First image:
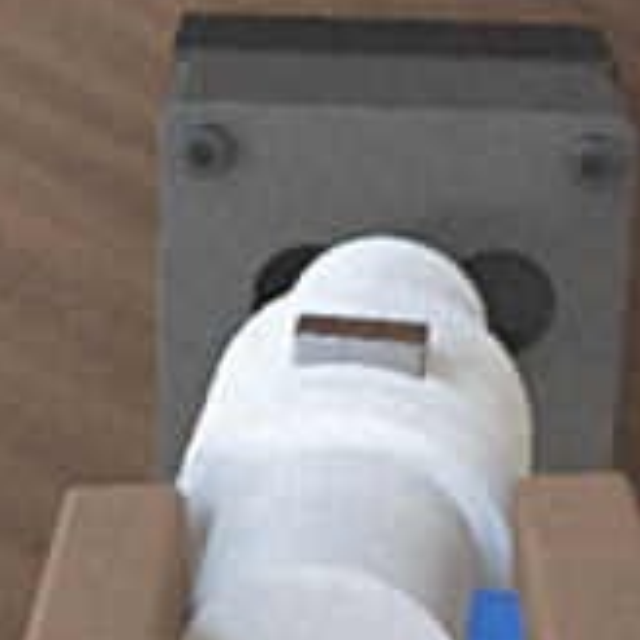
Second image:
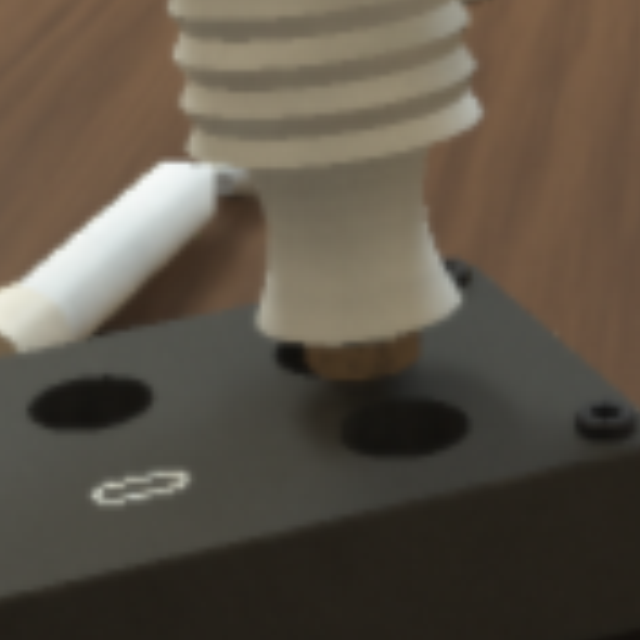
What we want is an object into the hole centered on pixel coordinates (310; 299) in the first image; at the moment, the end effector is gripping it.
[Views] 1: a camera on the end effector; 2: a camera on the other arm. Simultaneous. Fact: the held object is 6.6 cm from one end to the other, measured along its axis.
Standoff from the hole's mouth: 2 mm
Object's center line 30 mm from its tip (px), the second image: (329, 97)
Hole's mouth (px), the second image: (334, 350)
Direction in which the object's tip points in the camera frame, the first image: [0.12, -0.24, 0.96]
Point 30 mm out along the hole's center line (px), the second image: (312, 102)
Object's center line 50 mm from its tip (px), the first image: (343, 566)
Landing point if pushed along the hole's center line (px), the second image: (366, 381)
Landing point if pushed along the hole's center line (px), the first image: (390, 297)
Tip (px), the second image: (365, 360)
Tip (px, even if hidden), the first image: (390, 306)
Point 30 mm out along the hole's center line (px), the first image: (306, 432)
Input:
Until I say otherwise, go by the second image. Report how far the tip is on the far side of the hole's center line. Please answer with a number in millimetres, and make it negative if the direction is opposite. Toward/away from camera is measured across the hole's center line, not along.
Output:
-9
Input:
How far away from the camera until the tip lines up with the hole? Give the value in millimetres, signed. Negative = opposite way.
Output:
9
